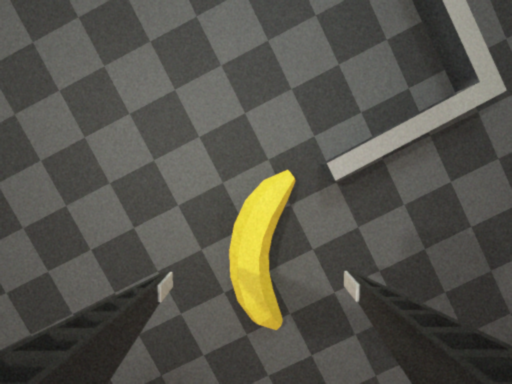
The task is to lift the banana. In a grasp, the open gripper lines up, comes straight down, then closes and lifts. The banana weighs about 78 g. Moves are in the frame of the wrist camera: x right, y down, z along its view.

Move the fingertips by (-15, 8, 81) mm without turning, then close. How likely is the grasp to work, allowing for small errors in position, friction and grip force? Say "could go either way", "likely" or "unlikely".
likely
